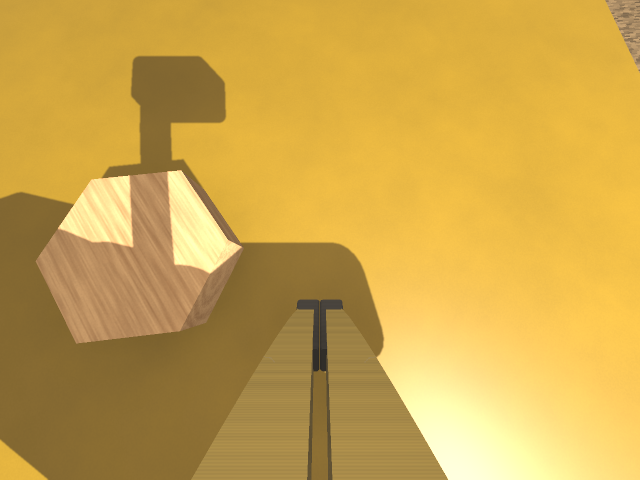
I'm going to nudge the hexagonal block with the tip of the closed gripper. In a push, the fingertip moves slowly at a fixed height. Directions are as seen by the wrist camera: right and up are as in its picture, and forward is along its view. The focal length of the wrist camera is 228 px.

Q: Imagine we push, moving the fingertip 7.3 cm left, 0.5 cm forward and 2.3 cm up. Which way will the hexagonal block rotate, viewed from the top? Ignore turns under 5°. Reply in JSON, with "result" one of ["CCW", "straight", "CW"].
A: {"result": "straight"}
